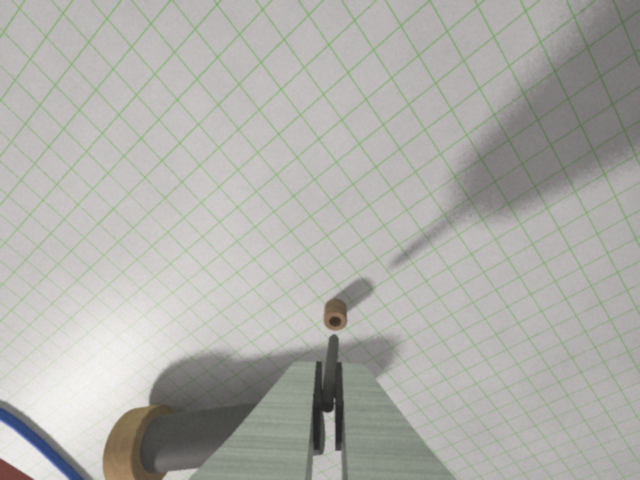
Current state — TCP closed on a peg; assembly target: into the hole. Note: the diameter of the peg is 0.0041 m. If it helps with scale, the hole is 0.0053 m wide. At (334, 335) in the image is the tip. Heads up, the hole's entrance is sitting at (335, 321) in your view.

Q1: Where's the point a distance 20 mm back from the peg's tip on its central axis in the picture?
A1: (330, 374)
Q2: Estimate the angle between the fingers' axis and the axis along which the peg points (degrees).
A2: 4.2
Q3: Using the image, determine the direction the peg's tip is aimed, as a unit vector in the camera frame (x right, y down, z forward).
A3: [0.11, -0.34, 0.93]
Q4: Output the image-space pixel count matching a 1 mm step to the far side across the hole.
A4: 2.0
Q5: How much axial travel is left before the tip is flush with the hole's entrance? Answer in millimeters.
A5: 8.9 mm
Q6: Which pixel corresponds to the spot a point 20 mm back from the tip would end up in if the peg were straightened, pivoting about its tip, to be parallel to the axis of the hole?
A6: (333, 375)
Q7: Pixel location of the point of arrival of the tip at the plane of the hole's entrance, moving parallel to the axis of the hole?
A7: (334, 321)
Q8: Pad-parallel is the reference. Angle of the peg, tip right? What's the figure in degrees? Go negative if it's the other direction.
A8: 3.8
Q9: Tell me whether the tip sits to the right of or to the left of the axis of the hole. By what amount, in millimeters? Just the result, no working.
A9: 0.3 mm left
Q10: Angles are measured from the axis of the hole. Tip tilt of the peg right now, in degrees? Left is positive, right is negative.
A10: -2.9°
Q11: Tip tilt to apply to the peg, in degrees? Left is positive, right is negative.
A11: +2.9°
